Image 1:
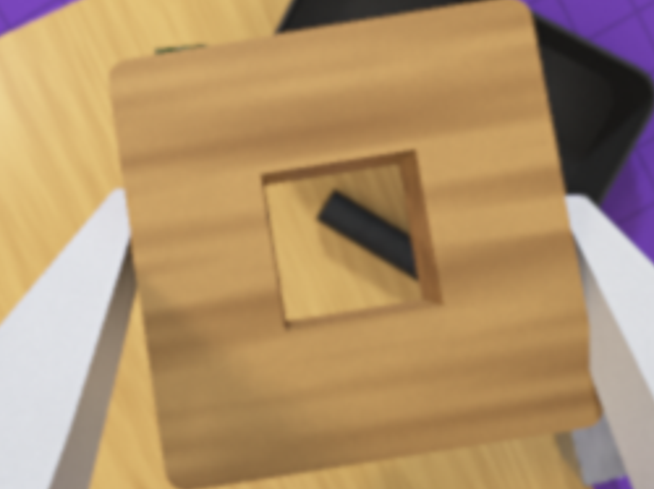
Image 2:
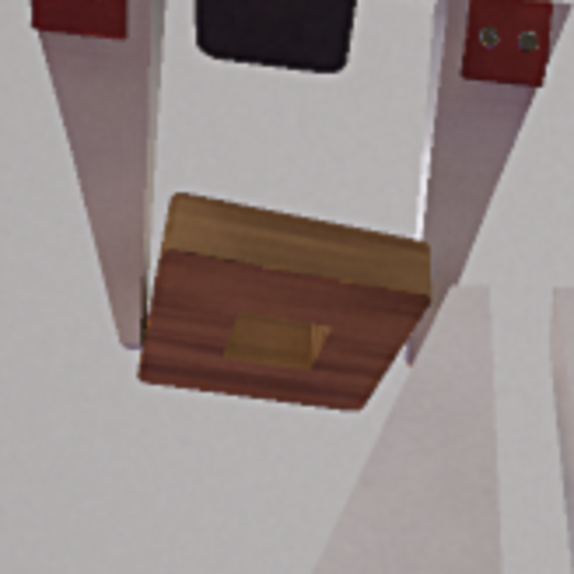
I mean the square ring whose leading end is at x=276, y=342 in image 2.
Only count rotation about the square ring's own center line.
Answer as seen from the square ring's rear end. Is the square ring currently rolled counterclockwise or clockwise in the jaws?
counterclockwise

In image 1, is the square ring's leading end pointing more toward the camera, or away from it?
away
